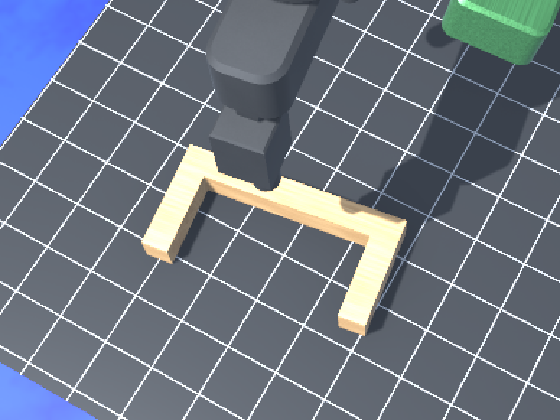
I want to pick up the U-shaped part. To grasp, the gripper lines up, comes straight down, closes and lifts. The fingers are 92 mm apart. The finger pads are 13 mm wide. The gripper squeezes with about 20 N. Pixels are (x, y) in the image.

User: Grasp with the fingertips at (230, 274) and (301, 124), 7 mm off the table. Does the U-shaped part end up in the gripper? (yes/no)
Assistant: yes
